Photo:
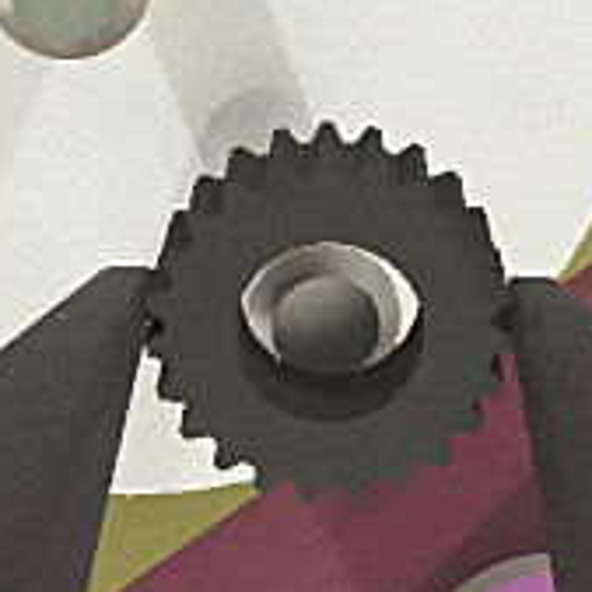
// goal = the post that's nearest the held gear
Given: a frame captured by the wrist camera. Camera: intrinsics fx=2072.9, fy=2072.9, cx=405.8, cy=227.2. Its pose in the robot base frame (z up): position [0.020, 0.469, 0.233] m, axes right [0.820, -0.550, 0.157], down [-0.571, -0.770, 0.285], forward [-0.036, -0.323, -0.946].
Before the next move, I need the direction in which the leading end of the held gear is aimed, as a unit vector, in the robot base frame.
[0.11, -0.07, -0.99]
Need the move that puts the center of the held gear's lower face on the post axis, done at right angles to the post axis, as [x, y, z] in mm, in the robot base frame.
[-2.3, -3.2, 0.0]
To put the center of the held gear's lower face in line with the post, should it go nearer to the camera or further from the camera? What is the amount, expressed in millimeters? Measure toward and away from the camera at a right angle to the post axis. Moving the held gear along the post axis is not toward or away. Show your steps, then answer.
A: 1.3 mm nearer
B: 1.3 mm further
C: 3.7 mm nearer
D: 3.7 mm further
Leading end at (330, 289), post at (326, 328)
Gap along the axis ≈ 1.9 mm
Pushed straight on, it lands at (327, 282)
Its miss has a component of 43.1 px nearer to the camera
Scale that way ≈ 11.77 px/mm
Offset = 43.1 / 11.77 = 3.7 mm
=> D
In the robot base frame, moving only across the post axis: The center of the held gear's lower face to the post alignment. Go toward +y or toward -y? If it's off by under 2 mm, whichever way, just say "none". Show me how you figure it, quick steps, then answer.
Move to the right ≈ -1.4 mm, along [0.97, -0.26, 0.00]
Move further from the camera ≈ 3.7 mm, along [-0.26, -0.97, 0.00]
y: -1.4 × -0.26 + 3.7 × -0.97 = -3.2 mm
=> -y
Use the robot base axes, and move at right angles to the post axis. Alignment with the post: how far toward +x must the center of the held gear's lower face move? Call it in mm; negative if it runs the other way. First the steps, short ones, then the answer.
Move to the right ≈ -1.4 mm, along [0.97, -0.26, 0.00]
Move further from the camera ≈ 3.7 mm, along [-0.26, -0.97, 0.00]
x: -1.4 × 0.97 + 3.7 × -0.26 = -2.3 mm
=> -2.3
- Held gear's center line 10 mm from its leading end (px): (329, 333)
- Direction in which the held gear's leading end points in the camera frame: [-0.03, -0.29, 0.96]
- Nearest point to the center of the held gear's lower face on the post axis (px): (329, 336)
